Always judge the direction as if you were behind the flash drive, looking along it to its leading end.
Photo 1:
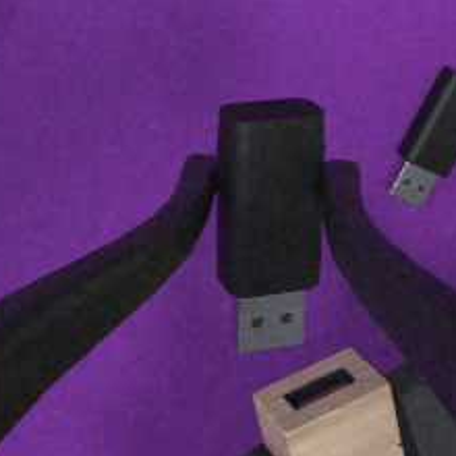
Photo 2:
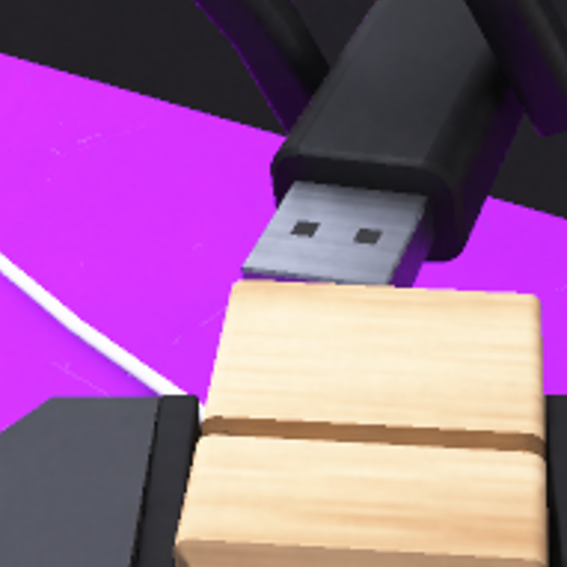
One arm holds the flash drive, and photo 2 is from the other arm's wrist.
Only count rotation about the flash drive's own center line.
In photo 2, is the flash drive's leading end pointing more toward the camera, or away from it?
toward
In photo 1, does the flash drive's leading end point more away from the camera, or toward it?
away
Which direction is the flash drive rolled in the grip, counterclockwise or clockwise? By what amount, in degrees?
counterclockwise, 24 degrees
